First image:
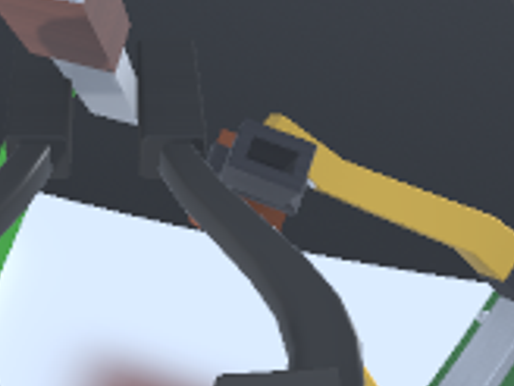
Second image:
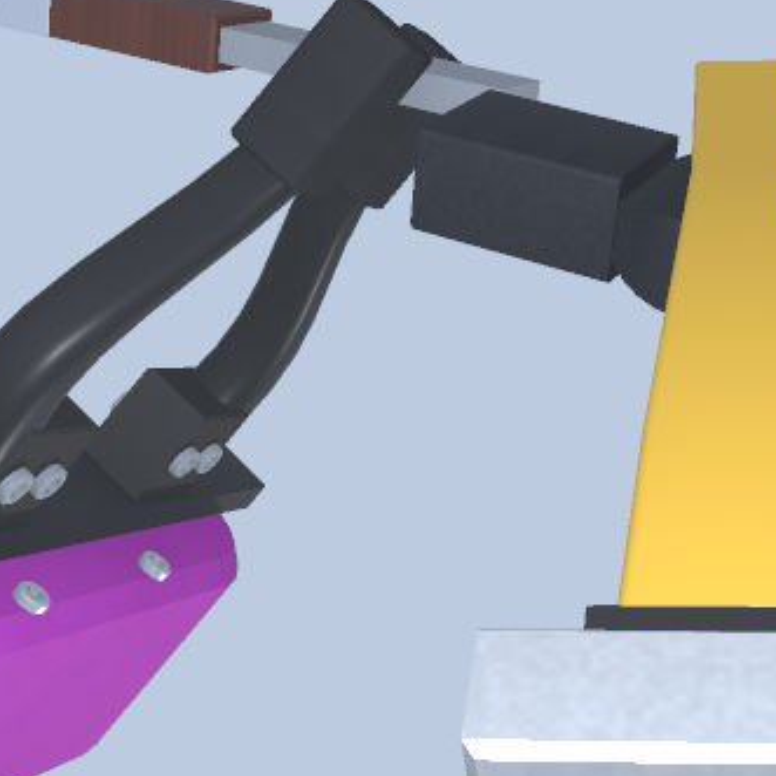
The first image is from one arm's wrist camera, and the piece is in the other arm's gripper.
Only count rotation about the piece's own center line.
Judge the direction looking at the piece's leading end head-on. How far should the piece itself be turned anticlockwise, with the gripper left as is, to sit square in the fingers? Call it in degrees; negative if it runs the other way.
-17
